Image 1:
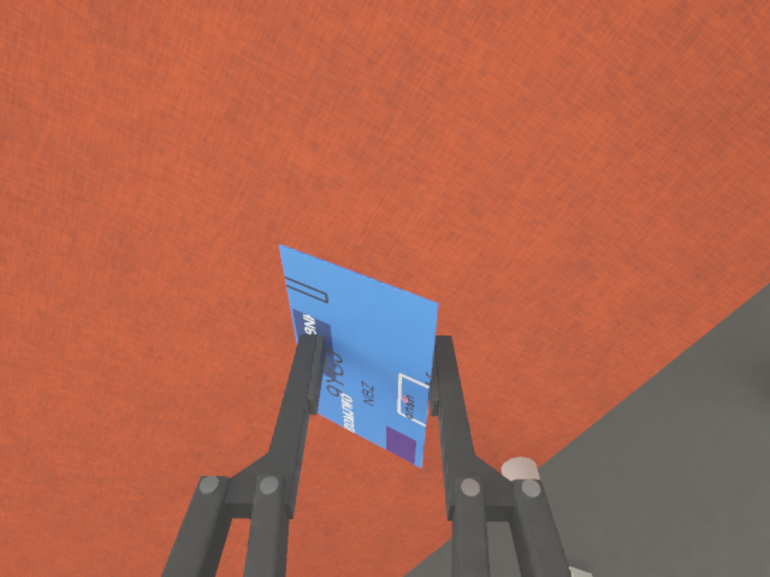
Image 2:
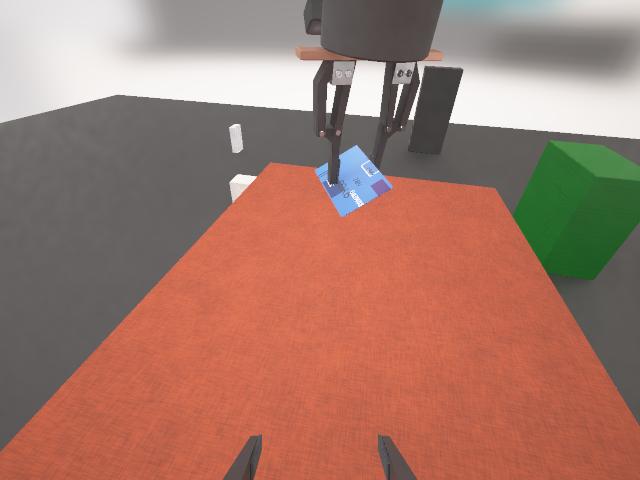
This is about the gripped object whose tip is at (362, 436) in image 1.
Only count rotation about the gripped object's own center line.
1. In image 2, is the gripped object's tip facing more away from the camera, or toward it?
Toward

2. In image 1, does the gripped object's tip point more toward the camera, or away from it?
Away

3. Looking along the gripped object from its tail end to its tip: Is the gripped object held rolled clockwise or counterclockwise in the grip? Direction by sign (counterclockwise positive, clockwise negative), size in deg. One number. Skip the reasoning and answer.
-29.5
